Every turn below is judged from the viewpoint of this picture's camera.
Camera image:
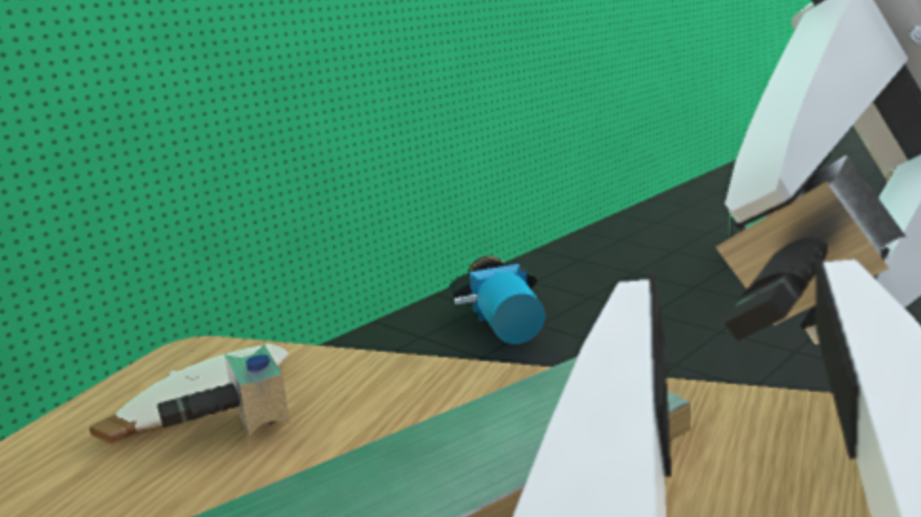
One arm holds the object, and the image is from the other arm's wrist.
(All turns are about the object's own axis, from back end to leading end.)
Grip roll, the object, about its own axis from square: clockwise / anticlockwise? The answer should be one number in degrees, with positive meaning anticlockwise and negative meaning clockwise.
5
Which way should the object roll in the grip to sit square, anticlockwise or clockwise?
Clockwise
